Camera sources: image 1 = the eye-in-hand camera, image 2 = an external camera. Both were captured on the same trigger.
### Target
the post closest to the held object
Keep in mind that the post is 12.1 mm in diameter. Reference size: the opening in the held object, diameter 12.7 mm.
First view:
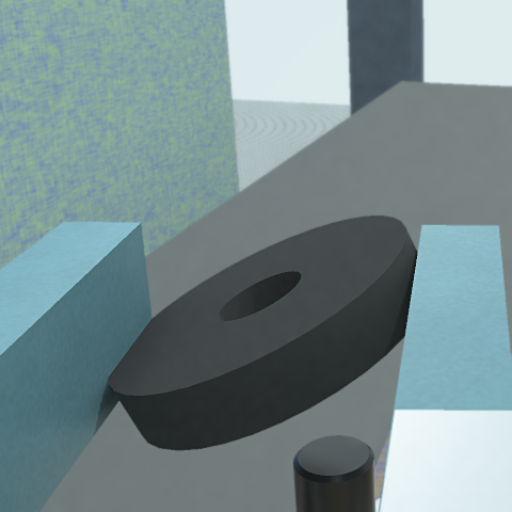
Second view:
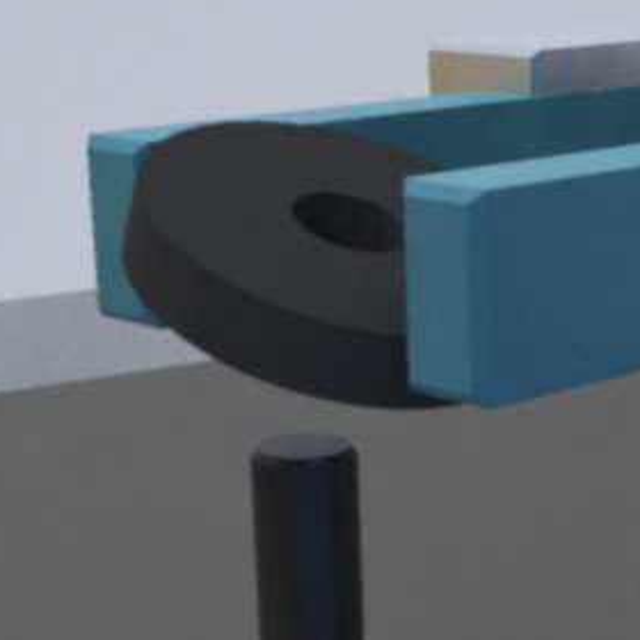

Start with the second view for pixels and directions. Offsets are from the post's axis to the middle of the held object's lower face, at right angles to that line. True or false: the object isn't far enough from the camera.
True

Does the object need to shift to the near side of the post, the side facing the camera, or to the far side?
far

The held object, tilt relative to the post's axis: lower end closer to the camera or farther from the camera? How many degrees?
18° farther

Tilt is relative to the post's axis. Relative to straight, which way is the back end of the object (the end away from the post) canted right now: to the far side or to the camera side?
Camera side

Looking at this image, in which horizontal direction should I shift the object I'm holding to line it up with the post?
To the left.

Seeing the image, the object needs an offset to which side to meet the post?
The left
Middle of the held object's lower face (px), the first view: (288, 346)
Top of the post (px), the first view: (333, 454)
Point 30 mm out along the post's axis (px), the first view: (325, 269)
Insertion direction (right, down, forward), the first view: [-0.01, 0.94, 0.33]
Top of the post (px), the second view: (303, 445)
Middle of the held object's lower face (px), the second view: (331, 293)
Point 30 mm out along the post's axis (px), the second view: (291, 177)
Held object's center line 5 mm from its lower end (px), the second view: (342, 253)
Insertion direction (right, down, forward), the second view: [0.01, 0.96, 0.28]
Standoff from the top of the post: 18.0 mm
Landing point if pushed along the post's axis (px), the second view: (337, 454)
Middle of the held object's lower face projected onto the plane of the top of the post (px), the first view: (295, 454)
